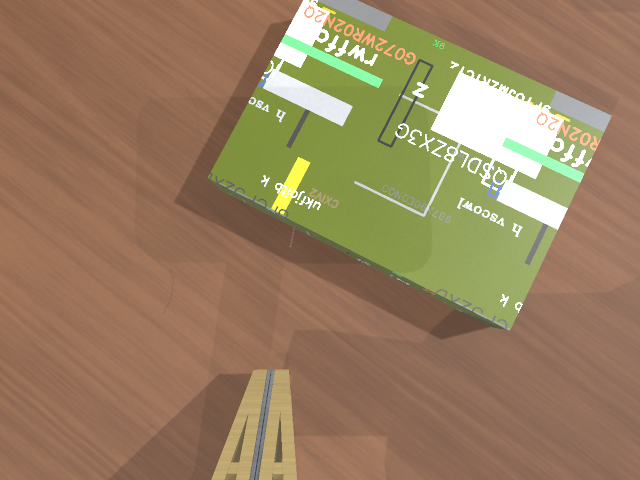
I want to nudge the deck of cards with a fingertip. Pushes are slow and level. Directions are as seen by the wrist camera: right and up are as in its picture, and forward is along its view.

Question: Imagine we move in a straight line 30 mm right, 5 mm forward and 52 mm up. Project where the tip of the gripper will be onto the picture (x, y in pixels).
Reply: (387, 186)

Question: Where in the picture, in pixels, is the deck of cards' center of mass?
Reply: (403, 156)

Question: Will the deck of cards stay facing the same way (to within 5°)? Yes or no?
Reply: Yes
